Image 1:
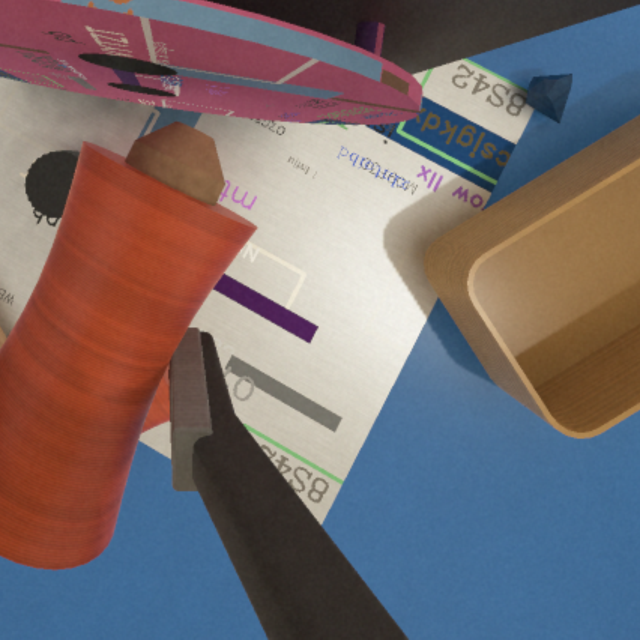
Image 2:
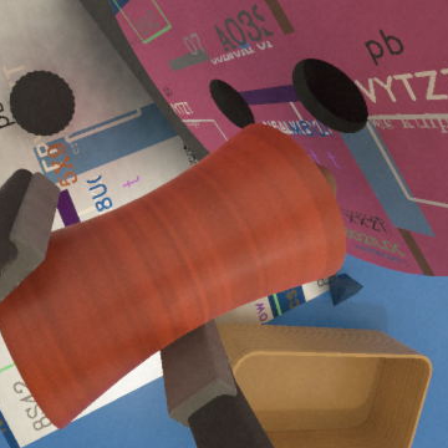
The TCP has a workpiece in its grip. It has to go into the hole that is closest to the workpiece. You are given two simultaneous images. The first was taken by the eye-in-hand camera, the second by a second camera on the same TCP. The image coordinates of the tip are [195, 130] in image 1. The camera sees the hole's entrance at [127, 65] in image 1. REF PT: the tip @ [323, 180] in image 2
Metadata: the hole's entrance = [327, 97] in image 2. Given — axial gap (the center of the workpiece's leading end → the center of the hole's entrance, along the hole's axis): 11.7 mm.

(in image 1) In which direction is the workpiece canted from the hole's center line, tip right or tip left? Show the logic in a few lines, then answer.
Tip at [195, 130]
50 mm back along its center line: [94, 339]
If it were straight, that would be at [157, 360]
The difference has a component of 66.4 px left
At about 4.66 px/mm, that's 66.4 / 4.66 = 14.2 mm
Its rear end leans asin(14.2 / 50) = 16° that way, so its tip points right
Answer: Right
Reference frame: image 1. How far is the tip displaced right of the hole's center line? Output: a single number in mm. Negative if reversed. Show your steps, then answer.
Tip at [195, 130], hole at [127, 65]
Gap along the axis ≈ 11.7 mm
Pushed straight in, it lands at [203, 78]
Its miss has a component of 76.8 px right
Scale that way ≈ 4.51 px/mm
Offset = 76.8 / 4.51 = 17.0 mm
Answer: 17.0
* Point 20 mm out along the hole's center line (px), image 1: [112, 154]
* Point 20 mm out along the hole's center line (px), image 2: [268, 150]
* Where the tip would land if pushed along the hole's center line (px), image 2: [355, 151]
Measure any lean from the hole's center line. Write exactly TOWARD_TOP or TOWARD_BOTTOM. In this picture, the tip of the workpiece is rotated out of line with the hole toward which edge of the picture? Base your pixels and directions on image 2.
TOWARD_BOTTOM
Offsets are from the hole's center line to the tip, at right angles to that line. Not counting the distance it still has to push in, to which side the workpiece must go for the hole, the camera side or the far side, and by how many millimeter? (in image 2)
To the camera side, 9.0 mm.
